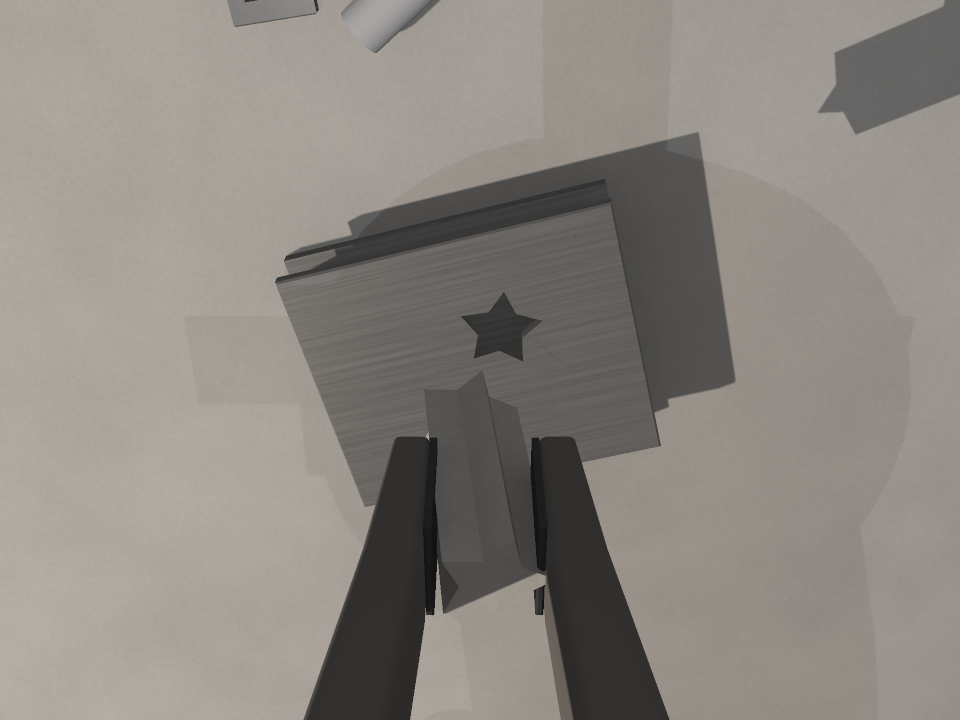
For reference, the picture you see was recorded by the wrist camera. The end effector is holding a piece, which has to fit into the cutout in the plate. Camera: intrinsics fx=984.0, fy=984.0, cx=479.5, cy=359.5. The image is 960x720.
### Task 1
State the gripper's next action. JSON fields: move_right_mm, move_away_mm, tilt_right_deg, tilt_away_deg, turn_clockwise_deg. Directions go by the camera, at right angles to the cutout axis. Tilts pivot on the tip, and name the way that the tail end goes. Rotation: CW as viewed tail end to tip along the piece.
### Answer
{"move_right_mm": 5.9, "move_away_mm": 5.8, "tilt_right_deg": -6, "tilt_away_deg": -5, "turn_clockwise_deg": -14}
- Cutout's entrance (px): [500, 330]
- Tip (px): [466, 410]
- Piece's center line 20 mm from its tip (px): [480, 500]
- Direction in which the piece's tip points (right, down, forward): [-0.11, -0.57, 0.82]
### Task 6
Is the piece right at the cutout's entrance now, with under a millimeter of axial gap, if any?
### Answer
No
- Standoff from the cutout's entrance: 37 mm
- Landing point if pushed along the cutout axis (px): [468, 302]
